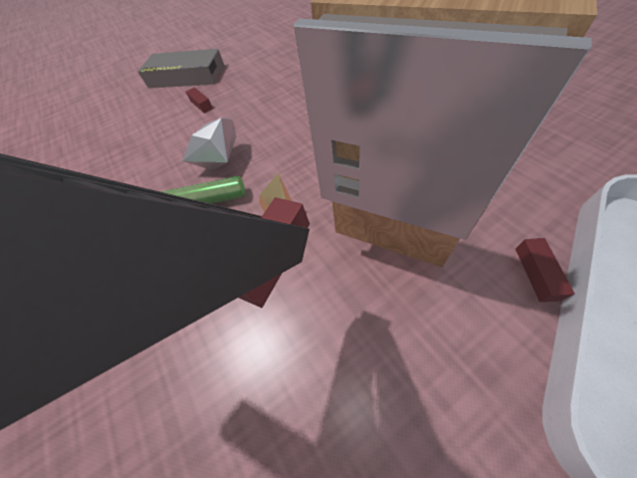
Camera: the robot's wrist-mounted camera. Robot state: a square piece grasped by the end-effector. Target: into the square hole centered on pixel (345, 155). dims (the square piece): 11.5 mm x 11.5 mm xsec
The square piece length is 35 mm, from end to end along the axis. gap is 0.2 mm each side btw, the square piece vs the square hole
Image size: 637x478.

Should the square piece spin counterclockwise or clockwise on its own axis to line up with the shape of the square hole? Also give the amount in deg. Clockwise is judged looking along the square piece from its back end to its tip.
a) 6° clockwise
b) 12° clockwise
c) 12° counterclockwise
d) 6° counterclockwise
a
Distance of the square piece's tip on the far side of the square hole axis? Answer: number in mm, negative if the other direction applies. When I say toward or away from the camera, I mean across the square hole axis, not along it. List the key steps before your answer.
Tip at [293, 210], square hole at [345, 155]
Gap along the axis ≈ 32.6 mm
Pushed straight in, it lands at [329, 152]
Its miss has a component of 6.1 px to the far side
Scale that way ≈ 1.73 px/mm
Offset = 6.1 / 1.73 = 3.5 mm
=> 3.5
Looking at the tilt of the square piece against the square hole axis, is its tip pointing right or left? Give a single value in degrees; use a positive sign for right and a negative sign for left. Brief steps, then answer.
Tip at [293, 210]
10 mm back along its center line: [279, 231]
If it were straight, that would be at [279, 231]
The difference has a component of 0.0 px right
At about 2.9 px/mm, that's 0.0 / 2.9 = 0.0 mm
Its back end leans asin(0.0 / 10) = 0° that way
=> 0
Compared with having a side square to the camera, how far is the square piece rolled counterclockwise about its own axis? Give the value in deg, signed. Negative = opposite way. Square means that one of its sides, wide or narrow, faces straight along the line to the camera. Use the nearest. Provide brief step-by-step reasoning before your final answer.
Across its tip, its midline runs from [280, 207] to [306, 213]
Square to the camera, that would run from [279, 201] to [306, 218]
So it's rolled about 34° counterclockwise
=> 34
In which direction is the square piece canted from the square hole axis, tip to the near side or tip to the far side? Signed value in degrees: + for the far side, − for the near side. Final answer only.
0
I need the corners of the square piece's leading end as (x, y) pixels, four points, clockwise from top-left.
[275, 196], [302, 203], [310, 223], [284, 216]
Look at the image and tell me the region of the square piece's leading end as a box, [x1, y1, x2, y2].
[275, 196, 310, 223]
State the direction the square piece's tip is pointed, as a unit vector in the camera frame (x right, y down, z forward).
[0.42, -0.79, 0.44]
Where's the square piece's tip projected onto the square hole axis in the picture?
[310, 215]
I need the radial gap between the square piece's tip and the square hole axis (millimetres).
7.3
